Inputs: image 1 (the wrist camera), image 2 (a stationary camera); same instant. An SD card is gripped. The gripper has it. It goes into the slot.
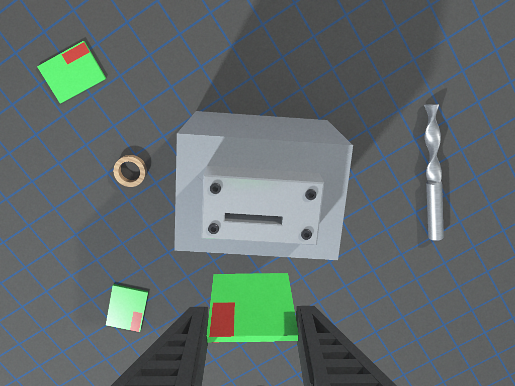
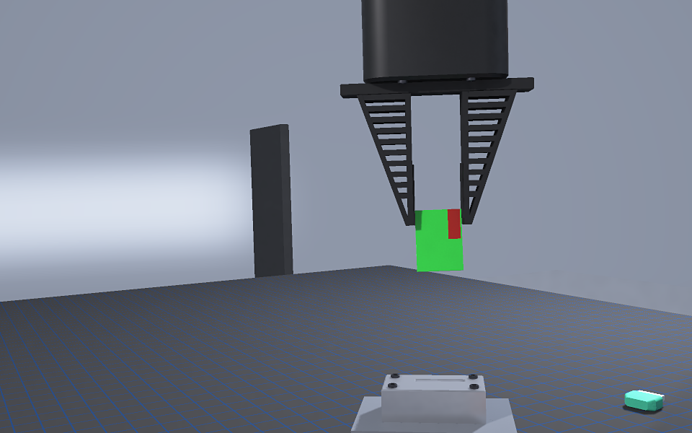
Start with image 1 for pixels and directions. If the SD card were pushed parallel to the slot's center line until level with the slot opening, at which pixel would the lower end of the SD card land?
x=250, y=214
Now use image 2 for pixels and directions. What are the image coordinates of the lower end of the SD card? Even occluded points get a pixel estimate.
x=440, y=271
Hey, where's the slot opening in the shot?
x=440, y=380
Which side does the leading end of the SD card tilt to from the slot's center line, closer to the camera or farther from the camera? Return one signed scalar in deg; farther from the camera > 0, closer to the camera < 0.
-3
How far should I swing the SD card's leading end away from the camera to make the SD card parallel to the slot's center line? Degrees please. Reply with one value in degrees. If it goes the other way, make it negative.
3
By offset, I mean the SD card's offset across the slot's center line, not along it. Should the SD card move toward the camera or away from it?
away
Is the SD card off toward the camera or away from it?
toward
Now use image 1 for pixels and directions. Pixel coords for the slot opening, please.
x=253, y=219
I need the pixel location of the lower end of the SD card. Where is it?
x=250, y=276
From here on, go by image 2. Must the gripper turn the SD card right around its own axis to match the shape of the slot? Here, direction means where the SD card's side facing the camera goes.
No
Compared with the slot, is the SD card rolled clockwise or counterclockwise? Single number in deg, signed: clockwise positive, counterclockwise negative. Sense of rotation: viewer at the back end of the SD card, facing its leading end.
-4
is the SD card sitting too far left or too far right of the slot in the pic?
too far right
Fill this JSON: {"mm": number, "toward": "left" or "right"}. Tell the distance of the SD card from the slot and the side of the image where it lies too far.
{"mm": 1.2, "toward": "right"}
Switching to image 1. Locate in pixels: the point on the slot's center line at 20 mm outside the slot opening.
x=253, y=236
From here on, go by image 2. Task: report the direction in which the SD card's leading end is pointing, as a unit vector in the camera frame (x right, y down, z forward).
[0.04, 1.00, 0.00]
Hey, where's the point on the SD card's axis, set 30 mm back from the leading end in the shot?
x=437, y=213
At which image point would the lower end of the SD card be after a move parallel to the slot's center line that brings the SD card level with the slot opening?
x=442, y=381
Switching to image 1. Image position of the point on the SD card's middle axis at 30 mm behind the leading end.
x=252, y=334
